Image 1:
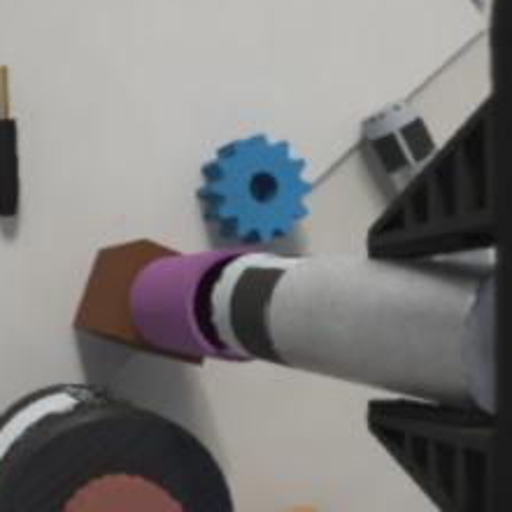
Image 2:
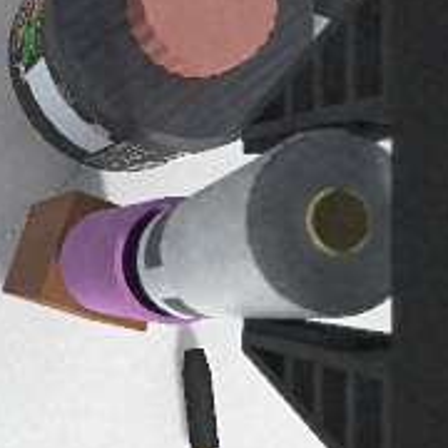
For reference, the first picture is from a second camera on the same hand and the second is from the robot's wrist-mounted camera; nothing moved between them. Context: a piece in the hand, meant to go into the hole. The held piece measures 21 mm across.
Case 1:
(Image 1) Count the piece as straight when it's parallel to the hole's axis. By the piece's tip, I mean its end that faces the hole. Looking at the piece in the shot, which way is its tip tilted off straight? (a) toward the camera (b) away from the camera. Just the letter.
a

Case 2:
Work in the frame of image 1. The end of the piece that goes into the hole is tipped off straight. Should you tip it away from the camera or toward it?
away

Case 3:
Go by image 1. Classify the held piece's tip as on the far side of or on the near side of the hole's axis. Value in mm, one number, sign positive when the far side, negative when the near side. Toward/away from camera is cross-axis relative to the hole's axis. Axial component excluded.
0

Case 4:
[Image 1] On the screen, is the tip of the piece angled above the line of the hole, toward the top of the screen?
Yes

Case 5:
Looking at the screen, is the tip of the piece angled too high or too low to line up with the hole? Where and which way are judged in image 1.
Too high
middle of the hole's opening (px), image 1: (241, 305)
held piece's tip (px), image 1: (256, 305)
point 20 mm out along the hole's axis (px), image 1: (280, 306)
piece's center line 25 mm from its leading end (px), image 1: (327, 315)
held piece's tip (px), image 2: (194, 260)
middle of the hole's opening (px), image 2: (177, 260)
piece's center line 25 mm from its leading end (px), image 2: (230, 250)
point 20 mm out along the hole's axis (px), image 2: (215, 260)
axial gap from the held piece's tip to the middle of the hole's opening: 9 mm
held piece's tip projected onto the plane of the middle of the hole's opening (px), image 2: (178, 260)
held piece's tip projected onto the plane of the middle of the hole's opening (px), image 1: (240, 305)

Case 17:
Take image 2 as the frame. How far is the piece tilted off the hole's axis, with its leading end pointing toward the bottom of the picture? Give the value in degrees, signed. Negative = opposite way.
3
